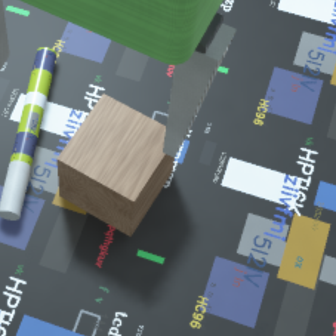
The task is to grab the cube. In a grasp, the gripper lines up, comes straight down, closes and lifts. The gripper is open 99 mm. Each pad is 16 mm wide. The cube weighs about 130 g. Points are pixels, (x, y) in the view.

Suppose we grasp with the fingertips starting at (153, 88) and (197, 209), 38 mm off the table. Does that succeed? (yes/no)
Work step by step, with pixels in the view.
Way in: clear.
The fingers overlap it by 22 mm from their tips.
They meet a corner or a slope.
That's too steep for friction to hold.
Answer: no
